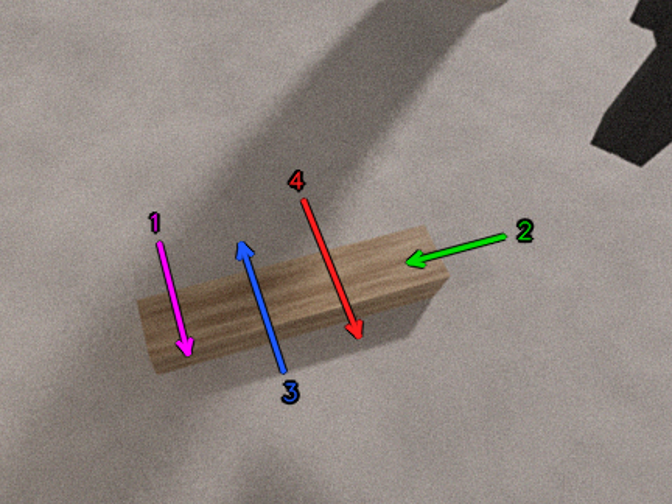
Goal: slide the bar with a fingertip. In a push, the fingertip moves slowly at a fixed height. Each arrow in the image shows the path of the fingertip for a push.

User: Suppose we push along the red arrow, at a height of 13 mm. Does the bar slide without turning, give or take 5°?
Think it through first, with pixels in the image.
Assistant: The push goes from (303, 200) to (358, 335).
In the image, it goes mostly down.
The center of mass is at (293, 298).
The push's line passes right of the center of mass.
Pushing down, right of the center of mass, turns it clockwise.
Answer: No.
